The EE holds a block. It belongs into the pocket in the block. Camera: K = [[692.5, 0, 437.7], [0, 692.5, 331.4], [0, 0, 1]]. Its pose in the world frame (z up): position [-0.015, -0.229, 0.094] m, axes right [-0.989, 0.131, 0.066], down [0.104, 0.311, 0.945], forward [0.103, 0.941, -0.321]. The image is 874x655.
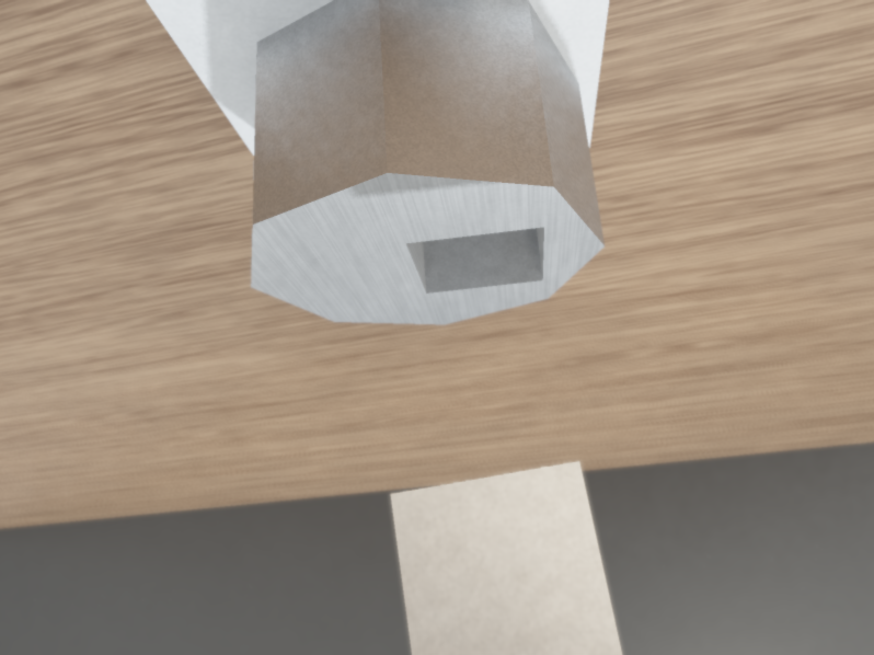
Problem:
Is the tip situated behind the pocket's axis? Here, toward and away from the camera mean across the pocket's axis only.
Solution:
no
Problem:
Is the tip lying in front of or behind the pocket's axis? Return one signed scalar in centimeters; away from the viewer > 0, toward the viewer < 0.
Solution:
-2.55
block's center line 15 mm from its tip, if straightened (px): (499, 604)
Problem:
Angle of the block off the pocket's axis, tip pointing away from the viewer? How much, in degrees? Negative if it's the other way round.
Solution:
-1
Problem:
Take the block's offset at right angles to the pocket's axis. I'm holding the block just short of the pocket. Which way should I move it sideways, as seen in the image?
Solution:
Right.
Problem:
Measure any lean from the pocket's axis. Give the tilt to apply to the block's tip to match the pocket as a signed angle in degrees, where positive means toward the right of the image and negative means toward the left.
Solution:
+5°
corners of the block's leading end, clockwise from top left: (390, 493), (579, 460), (567, 479), (418, 505)
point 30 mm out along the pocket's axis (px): (494, 418)
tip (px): (488, 485)
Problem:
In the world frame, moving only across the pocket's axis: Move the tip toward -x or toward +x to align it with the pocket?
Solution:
-x
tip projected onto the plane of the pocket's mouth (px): (463, 197)
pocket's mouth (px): (479, 263)
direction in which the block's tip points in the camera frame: [-0.16, -0.94, 0.32]
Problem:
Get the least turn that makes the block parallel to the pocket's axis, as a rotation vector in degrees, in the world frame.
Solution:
[1, 5, 0]
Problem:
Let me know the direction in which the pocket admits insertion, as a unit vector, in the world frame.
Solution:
[0.00, 0.00, -1.00]
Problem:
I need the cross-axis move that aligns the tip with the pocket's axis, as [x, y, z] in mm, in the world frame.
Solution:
[-0.6, 25.5, 0.0]
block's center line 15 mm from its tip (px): (509, 603)
